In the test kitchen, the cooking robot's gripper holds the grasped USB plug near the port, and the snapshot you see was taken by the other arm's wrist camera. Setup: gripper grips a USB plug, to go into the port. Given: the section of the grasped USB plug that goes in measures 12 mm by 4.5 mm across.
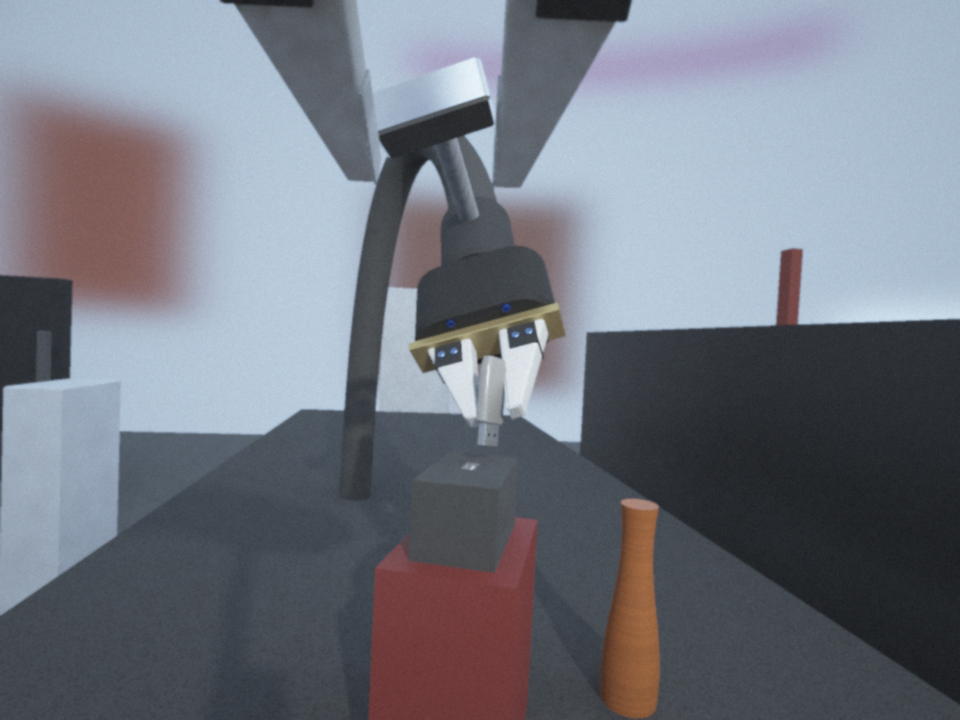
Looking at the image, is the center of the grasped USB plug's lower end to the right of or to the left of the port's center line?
right

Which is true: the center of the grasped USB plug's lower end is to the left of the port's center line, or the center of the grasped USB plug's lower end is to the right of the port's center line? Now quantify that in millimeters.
8 mm right

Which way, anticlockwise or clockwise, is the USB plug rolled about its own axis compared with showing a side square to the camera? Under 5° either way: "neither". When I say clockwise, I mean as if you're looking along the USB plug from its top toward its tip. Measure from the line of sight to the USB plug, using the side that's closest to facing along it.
clockwise
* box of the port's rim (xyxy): [462, 463, 478, 469]

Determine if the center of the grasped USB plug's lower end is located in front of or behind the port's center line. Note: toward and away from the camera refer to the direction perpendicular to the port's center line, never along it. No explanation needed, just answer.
behind
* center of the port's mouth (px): x=470, y=466

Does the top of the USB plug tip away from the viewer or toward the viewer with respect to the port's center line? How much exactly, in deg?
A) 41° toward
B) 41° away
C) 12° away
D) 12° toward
C

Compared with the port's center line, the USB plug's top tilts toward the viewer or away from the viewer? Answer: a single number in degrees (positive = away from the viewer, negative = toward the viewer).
12

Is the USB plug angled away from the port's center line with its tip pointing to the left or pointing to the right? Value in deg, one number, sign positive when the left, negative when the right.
2

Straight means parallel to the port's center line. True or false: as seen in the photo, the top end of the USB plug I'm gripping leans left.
False
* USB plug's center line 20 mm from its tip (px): x=490, y=407
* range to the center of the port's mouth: 27.4 cm
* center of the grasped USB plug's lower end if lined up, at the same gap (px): x=471, y=447

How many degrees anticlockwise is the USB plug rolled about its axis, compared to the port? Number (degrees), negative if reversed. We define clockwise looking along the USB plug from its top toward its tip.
-26

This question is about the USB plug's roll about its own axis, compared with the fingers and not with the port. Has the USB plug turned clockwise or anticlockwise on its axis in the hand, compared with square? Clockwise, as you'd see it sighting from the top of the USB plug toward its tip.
clockwise
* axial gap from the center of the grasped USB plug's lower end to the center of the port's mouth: 9 mm
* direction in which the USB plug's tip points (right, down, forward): [-0.08, 0.98, -0.17]
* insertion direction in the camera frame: [-0.05, 1.00, 0.03]
